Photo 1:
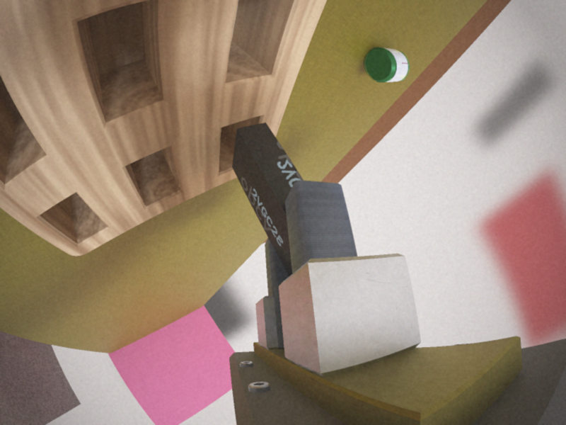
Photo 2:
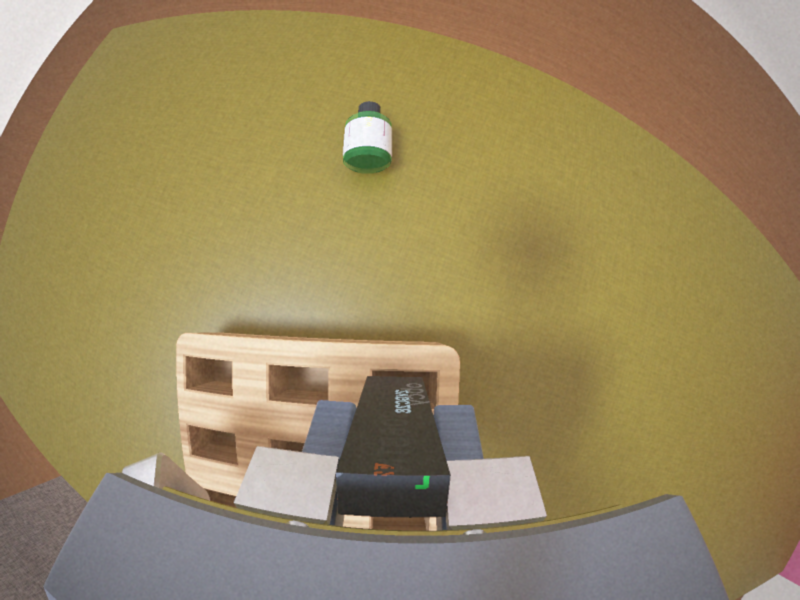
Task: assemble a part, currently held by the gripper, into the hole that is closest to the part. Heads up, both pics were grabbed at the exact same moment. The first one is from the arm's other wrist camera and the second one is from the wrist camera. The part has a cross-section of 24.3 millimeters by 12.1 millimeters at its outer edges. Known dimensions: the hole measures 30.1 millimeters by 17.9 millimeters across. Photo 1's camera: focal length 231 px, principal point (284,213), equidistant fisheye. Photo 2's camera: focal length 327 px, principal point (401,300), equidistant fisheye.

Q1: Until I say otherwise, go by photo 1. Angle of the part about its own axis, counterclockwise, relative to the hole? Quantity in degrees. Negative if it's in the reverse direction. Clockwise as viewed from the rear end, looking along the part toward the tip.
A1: 0
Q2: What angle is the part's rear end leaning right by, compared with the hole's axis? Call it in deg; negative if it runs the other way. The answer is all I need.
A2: -6
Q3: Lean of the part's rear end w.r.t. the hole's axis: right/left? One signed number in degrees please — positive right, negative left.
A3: -6
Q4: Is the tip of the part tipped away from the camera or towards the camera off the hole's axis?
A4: Away
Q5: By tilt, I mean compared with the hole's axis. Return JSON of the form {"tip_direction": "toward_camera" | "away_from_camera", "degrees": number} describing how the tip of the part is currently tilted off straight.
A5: {"tip_direction": "away_from_camera", "degrees": 3}
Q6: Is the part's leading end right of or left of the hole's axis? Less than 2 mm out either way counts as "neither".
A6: Right
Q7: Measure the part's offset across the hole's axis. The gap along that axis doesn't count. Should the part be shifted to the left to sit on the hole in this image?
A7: Yes
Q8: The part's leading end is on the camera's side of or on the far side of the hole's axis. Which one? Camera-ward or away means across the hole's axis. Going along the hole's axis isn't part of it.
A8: Camera's side
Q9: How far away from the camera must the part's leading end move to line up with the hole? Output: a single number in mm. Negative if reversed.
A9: 3
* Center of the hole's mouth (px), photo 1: (238,147)
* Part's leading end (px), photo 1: (247,146)
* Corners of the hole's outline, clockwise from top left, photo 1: (222,128), (261,116), (251,161), (219,174)
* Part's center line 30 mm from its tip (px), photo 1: (280,205)
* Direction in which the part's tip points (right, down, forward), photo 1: [-0.47, -0.84, 0.28]
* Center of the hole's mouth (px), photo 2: (404,390)
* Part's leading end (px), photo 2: (394,389)
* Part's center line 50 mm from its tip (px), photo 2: (393,439)
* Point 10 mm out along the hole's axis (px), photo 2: (405,395)
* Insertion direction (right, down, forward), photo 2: [-0.02, 0.08, 1.00]
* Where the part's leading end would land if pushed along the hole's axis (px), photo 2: (394,387)
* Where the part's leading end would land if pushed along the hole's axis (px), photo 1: (242,139)
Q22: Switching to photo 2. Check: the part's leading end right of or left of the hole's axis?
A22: Left
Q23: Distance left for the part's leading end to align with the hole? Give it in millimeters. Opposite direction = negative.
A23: -5
